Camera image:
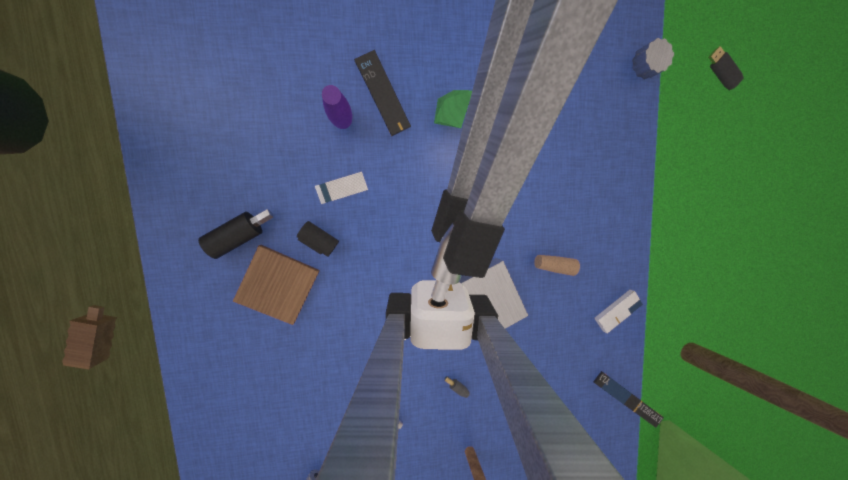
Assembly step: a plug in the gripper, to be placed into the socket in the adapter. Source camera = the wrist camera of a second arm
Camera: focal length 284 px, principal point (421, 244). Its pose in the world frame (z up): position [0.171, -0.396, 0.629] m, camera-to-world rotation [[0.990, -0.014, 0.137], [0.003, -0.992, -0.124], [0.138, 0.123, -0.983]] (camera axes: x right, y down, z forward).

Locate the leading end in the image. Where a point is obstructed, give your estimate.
(437, 298)
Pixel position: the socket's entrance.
(438, 302)
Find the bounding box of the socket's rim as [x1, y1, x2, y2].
[430, 298, 445, 307]
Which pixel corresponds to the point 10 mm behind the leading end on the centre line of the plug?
(444, 277)
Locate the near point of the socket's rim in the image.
(437, 307)
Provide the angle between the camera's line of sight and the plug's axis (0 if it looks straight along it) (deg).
56°
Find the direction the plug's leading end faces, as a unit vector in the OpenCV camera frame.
[-0.26, 0.87, 0.42]
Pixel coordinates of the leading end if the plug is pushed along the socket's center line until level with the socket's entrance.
(436, 303)
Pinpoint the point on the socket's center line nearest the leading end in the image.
(438, 297)
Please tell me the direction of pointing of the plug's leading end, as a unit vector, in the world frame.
[-0.21, -0.92, -0.34]
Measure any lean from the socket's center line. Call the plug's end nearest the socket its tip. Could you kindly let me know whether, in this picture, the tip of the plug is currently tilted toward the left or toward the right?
The tip is tilted toward the left.
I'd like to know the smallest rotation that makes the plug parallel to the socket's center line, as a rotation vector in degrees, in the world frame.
[-6, -3, 12]
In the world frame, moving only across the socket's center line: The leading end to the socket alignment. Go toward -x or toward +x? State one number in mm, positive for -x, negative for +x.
-0.6
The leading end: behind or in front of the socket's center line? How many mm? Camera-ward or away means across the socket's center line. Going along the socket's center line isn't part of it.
In front, 0.7 mm
